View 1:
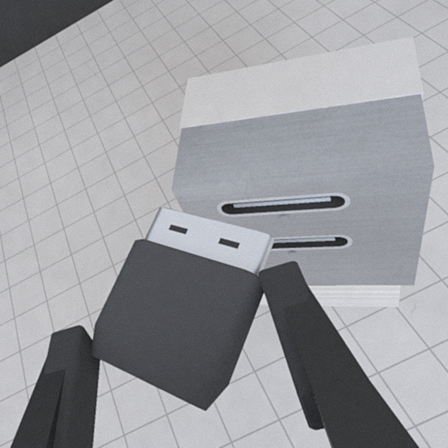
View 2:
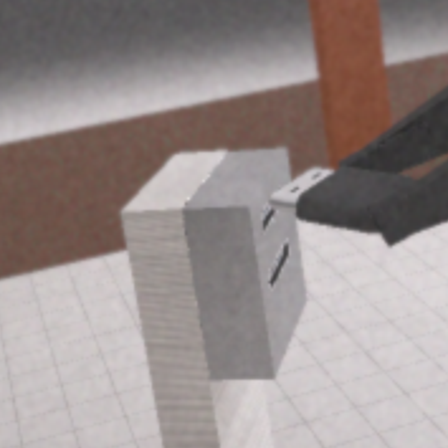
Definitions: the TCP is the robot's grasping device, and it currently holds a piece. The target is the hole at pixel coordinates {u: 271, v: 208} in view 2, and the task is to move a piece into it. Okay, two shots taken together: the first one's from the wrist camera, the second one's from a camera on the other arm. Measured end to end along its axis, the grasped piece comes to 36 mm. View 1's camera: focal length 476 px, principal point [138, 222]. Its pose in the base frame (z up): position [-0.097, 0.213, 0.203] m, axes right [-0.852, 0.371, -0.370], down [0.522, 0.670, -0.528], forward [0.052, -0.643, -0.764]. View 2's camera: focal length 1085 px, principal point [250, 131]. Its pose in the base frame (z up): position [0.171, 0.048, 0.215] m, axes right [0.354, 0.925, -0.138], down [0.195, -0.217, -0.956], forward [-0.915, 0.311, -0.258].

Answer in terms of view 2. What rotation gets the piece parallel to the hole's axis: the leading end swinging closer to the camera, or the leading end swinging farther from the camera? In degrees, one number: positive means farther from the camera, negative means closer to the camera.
-16
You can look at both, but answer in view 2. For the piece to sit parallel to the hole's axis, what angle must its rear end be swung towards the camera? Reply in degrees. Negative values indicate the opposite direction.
-16
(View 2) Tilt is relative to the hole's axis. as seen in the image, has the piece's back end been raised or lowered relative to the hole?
it's been lowered.
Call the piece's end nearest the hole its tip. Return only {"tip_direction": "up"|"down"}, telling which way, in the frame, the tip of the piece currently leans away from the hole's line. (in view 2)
{"tip_direction": "up"}
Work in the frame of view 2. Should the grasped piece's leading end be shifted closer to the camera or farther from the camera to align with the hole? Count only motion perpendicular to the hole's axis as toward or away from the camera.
Farther
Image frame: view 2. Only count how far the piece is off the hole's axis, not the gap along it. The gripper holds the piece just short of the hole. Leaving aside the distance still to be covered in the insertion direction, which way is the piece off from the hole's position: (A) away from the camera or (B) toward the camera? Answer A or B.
B
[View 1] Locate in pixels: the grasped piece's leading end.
[213, 223]
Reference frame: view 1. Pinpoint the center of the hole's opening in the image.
[280, 205]
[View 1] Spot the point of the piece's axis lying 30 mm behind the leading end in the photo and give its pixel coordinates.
[157, 352]
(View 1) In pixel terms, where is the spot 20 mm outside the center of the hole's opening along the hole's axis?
[278, 283]
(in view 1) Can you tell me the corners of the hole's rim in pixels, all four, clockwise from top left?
[219, 203], [343, 194], [344, 207], [224, 215]
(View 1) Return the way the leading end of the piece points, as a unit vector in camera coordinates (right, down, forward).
[0.42, -0.87, 0.27]
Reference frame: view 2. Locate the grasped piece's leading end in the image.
[293, 187]
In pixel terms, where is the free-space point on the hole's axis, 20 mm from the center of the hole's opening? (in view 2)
[336, 204]
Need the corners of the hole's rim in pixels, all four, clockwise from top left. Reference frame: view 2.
[279, 185], [281, 200], [262, 233], [260, 217]
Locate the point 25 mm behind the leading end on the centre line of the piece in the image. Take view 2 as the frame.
[372, 201]
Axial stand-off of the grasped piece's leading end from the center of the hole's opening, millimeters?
10.5 mm
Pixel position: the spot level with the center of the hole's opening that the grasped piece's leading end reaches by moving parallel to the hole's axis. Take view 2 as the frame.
[257, 189]
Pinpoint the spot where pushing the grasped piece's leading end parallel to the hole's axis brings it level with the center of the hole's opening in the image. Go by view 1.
[217, 184]
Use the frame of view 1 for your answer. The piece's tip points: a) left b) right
b
